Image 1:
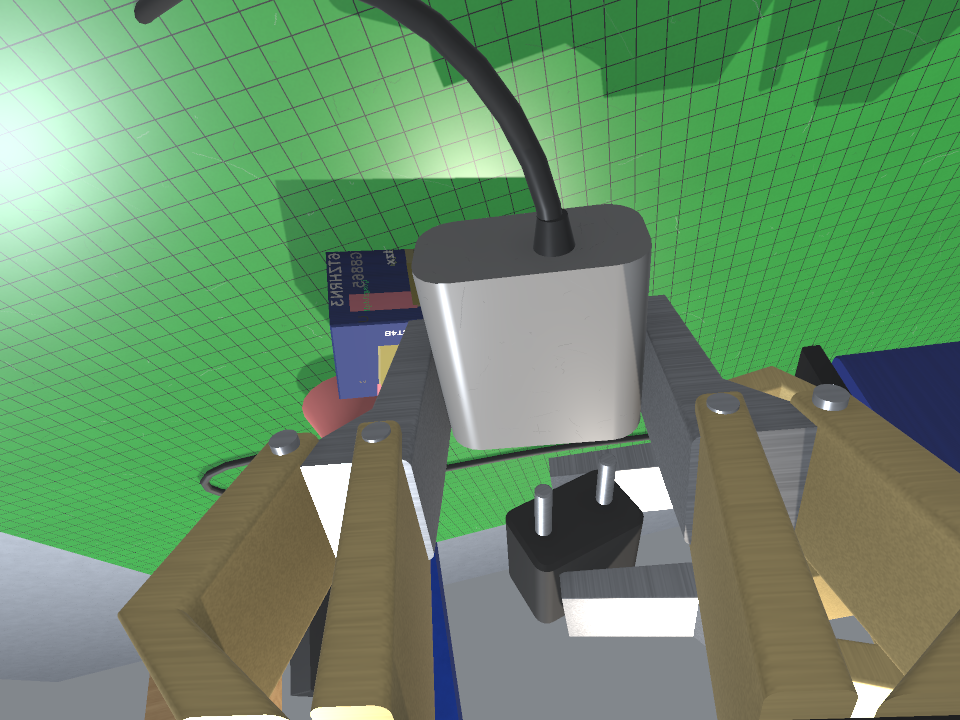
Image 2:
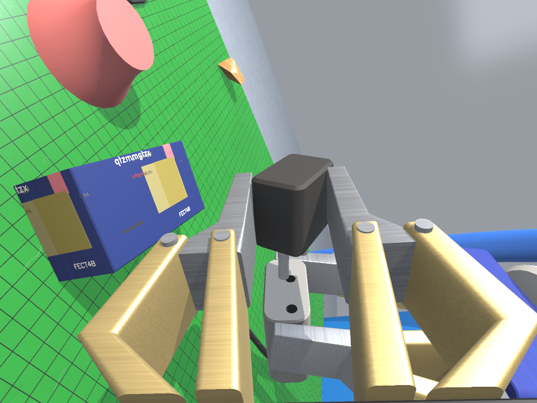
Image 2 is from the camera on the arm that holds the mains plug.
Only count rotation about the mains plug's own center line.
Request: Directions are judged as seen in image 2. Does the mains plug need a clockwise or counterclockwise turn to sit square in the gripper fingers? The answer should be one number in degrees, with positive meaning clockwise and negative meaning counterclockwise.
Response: -28.0
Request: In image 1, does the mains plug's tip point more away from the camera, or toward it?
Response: toward
